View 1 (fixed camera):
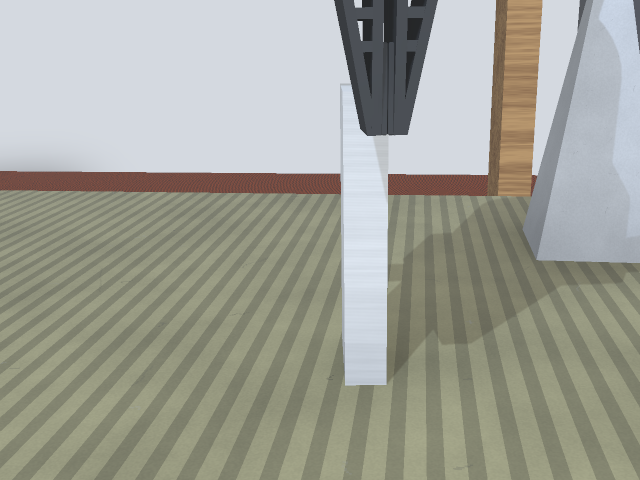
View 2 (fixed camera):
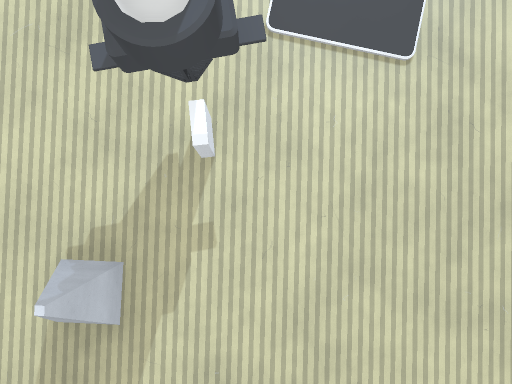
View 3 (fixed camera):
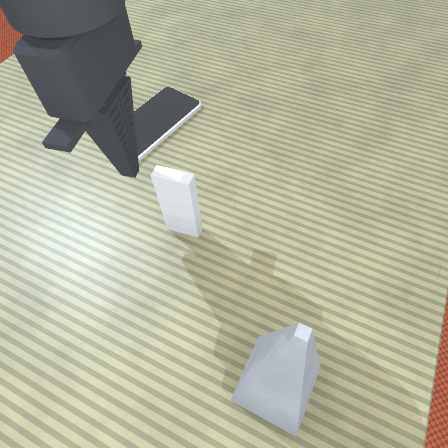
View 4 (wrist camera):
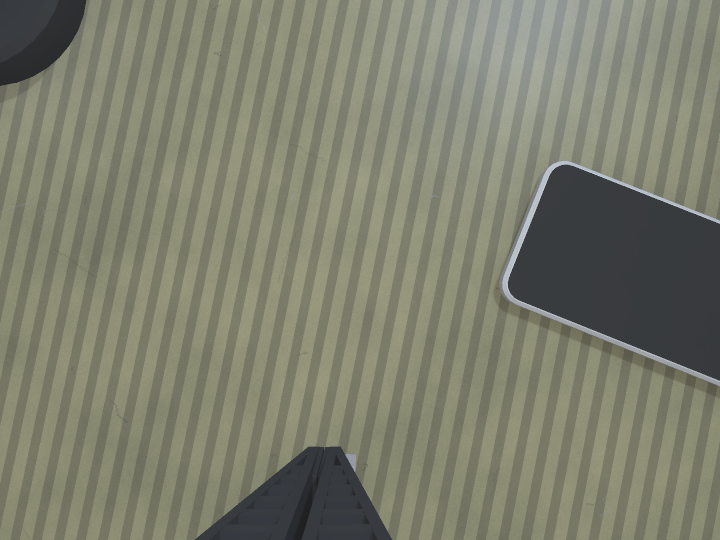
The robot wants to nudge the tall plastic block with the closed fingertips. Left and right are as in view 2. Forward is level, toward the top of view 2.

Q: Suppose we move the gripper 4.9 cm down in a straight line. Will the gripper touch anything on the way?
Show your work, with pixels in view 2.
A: Path of the gripper's tip: (190, 73) to (195, 86)
Height above the table: 8.1 cm to 3.2 cm
Nothing is in the way.
Answer: No
